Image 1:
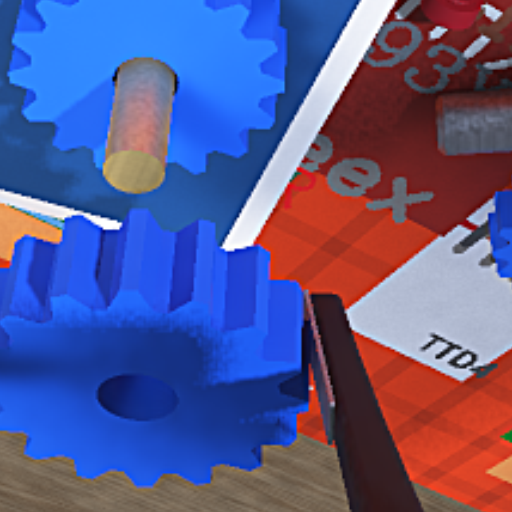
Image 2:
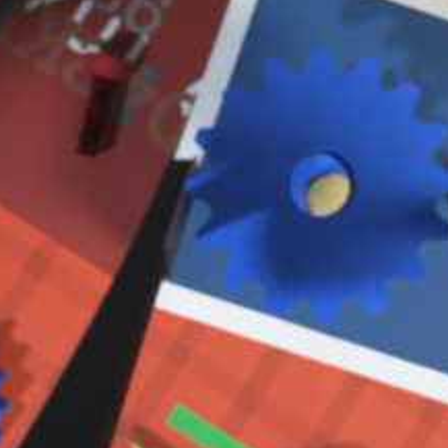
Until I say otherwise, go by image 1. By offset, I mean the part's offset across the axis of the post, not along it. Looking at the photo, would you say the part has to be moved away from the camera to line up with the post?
No

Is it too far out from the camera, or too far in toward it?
Too far out from the camera, 1.7 mm.

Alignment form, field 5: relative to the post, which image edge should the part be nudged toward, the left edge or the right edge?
Left edge

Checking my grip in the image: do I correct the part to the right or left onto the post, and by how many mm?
Left, 4.4 mm

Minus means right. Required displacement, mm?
4.4 mm
